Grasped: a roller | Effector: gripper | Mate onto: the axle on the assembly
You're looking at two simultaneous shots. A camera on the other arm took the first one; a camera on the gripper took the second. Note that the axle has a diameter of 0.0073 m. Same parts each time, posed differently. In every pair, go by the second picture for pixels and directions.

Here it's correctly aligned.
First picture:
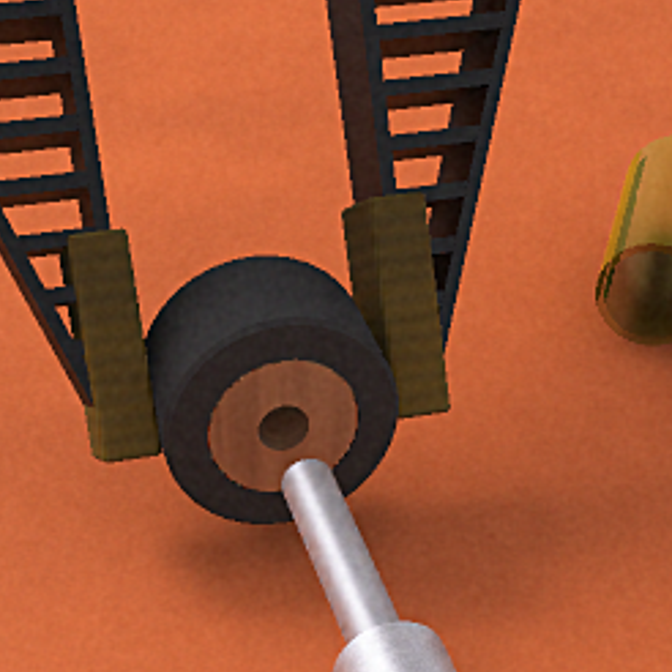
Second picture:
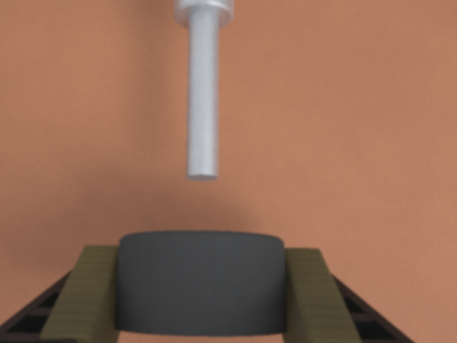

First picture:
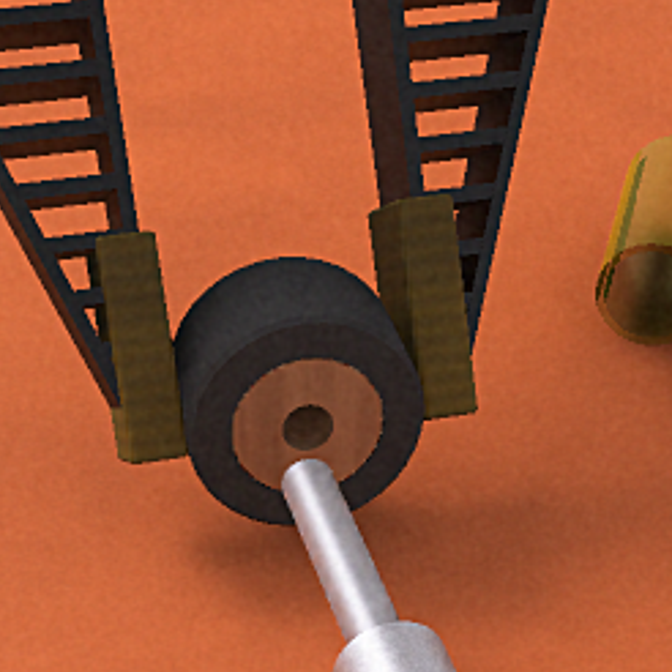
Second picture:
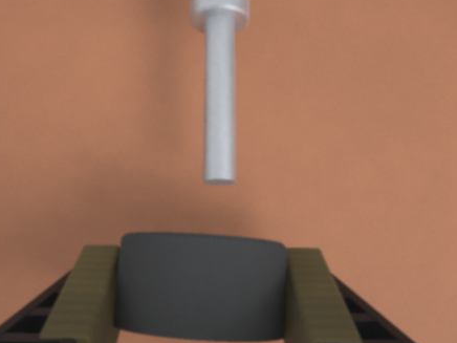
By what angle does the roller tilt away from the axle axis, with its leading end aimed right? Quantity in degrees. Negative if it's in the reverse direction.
3
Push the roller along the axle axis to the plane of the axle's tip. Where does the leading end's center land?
(204, 182)
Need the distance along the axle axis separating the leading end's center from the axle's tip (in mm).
12.5

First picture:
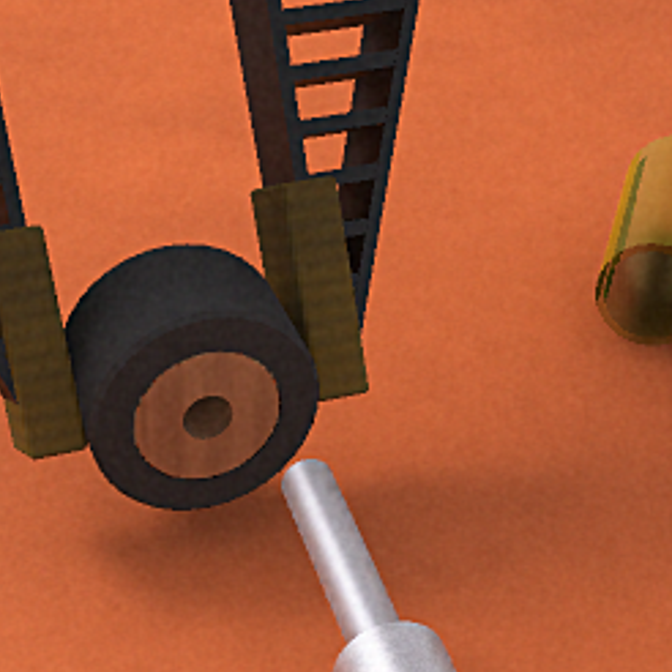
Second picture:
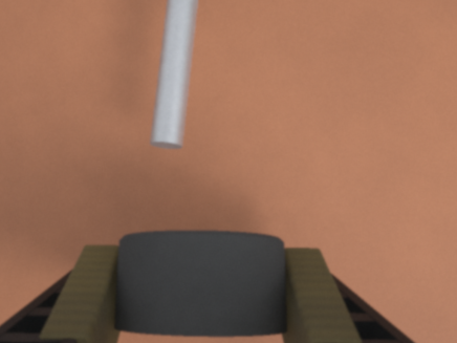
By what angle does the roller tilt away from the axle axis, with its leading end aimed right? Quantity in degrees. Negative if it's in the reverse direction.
-5
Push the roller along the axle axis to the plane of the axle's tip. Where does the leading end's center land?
(209, 150)
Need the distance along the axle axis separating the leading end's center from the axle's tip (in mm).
19.5

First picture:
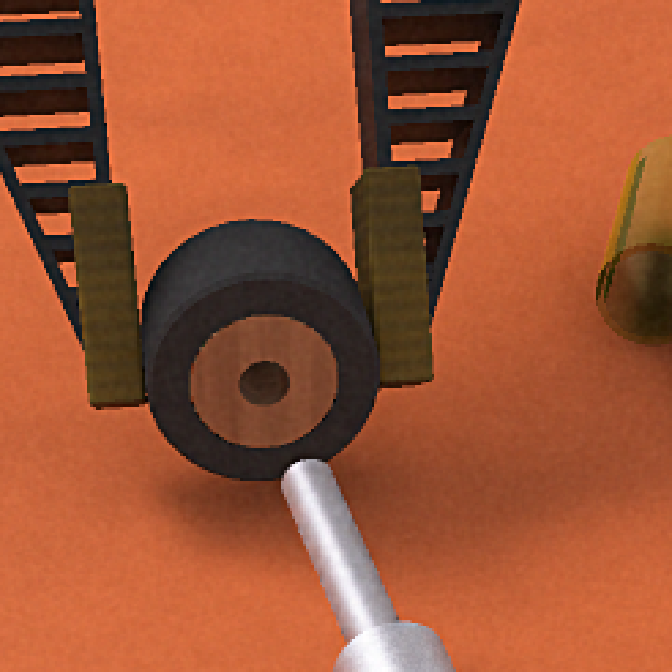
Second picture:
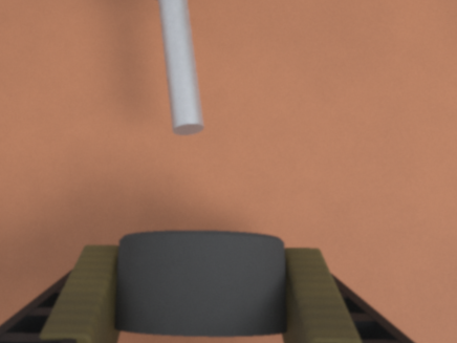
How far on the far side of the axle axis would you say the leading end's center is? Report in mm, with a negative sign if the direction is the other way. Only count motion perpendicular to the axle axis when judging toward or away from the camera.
-0.1
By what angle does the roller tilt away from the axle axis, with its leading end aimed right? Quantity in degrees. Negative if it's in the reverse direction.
8
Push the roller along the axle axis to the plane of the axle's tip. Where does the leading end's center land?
(188, 129)
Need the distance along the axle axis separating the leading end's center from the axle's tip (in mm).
25.3

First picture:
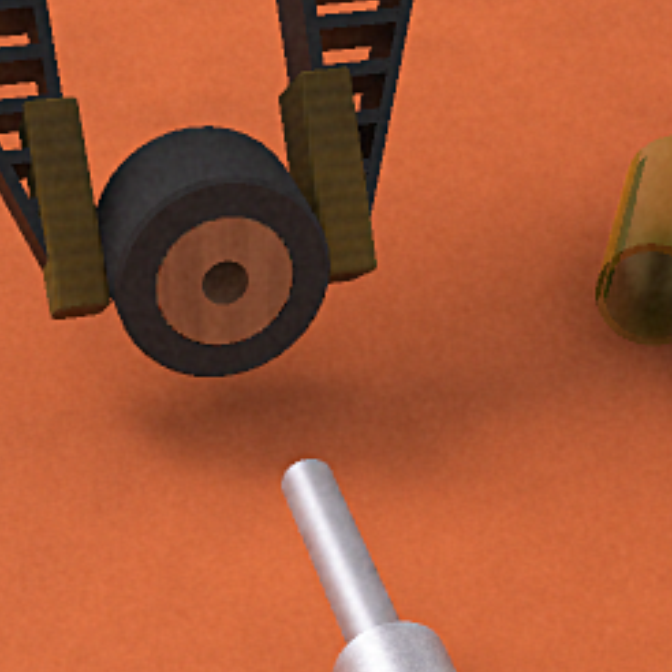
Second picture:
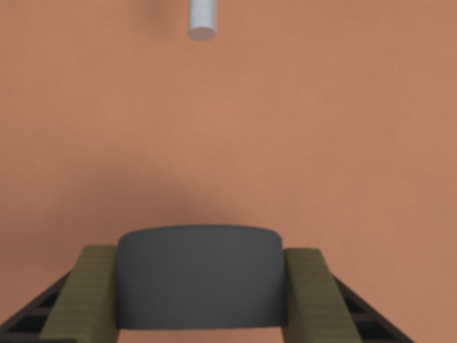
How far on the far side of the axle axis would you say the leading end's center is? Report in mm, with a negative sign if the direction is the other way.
-2.5
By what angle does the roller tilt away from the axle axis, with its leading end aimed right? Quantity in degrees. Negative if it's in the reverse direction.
-2
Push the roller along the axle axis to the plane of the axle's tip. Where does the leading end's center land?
(202, 29)
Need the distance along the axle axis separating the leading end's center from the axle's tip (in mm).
51.2
